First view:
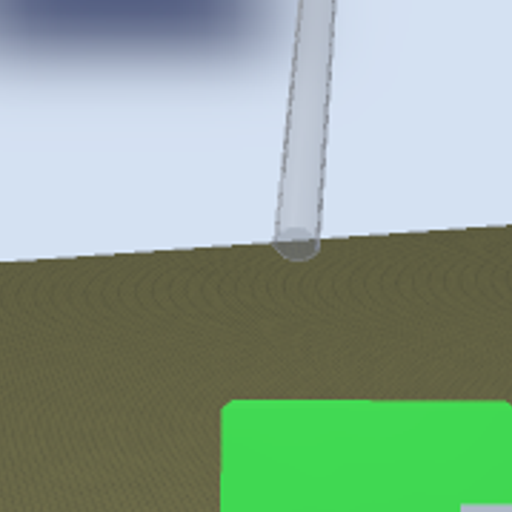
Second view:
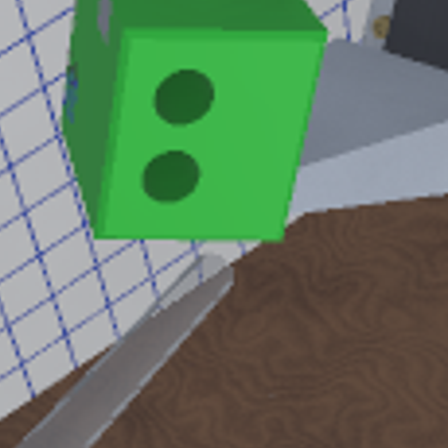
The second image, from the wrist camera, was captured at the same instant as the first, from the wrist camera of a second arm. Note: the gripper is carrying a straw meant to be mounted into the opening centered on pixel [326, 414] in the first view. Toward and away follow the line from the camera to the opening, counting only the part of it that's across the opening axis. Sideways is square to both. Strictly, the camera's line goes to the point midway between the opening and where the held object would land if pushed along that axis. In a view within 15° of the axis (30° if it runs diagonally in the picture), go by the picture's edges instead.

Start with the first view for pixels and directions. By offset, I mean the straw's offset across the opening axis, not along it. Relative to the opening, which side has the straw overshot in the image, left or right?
Left
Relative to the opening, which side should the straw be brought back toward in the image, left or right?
Right
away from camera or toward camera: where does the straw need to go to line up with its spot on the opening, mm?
away from camera, 2.2 mm
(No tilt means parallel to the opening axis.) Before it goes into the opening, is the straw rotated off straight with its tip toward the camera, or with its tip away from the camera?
It's rotated with its tip toward the camera.
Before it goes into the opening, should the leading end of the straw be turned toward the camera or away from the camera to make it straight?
away
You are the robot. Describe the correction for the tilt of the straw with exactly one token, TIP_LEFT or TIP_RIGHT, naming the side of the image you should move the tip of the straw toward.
TIP_RIGHT
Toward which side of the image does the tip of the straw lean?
Left
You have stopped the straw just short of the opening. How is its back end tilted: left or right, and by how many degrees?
Right, 2°
